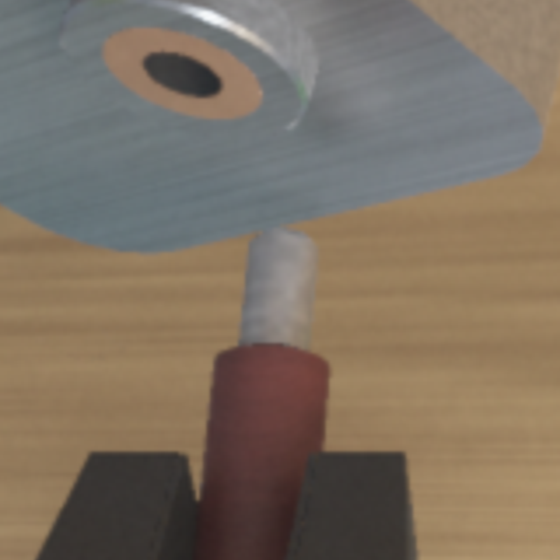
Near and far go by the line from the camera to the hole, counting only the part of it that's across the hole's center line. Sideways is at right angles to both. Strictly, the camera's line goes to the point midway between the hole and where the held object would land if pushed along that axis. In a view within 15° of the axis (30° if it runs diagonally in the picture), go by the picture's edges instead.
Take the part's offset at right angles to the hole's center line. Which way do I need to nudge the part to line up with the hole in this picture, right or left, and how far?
Left, 11.0 mm
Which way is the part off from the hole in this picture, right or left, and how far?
Right, 11.0 mm
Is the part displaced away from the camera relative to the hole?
Yes
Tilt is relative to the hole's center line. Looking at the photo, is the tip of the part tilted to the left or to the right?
To the left.
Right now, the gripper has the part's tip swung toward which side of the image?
Left
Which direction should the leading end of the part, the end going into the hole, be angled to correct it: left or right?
right
